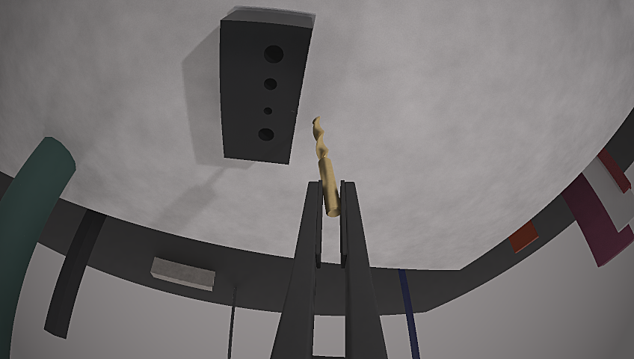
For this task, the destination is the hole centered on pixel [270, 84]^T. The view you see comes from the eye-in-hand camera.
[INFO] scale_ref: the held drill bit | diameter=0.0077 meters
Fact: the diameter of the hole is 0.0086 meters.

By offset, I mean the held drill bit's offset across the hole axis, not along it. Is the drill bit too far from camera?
Yes
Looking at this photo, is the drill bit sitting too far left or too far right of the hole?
It's sitting too far right.
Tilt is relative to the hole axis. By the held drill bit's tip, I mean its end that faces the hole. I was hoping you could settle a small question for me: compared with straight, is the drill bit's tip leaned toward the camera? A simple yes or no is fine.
No
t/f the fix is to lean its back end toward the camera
false
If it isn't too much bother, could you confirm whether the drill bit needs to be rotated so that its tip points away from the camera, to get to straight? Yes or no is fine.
No
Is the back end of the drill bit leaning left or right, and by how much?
Right, 4°
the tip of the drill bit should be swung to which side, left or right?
right
